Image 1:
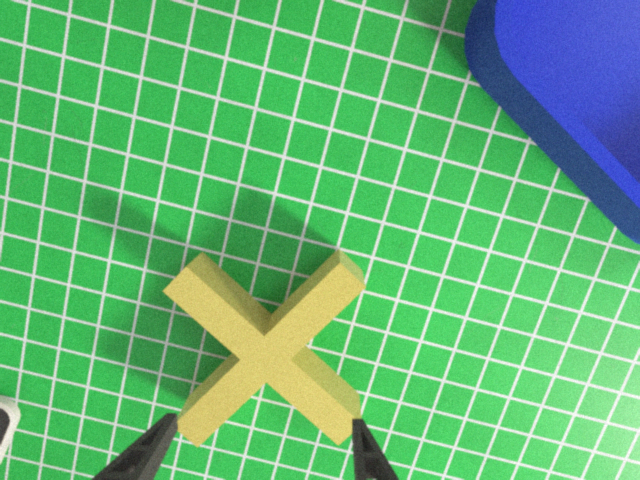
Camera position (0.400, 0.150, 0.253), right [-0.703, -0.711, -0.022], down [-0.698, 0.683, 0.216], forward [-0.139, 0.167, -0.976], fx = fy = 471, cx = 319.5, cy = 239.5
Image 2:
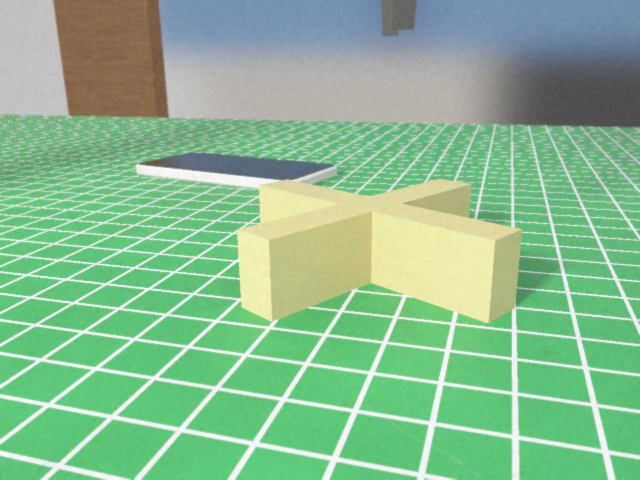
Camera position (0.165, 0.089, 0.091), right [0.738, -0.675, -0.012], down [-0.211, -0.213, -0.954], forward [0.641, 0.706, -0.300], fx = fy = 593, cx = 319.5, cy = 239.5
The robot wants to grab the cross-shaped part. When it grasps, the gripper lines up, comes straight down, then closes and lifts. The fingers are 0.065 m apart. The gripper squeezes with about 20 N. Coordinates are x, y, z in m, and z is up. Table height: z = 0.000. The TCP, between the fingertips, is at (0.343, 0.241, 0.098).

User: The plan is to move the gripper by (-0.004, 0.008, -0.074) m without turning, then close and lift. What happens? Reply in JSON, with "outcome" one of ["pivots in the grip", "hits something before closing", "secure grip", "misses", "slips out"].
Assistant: {"outcome": "secure grip"}

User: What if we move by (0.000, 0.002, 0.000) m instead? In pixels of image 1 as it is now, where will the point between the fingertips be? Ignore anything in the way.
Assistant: (260, 427)

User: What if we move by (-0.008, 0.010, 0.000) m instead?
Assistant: (260, 453)

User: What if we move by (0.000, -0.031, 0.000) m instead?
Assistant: (323, 370)

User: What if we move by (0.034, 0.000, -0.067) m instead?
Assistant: (234, 300)
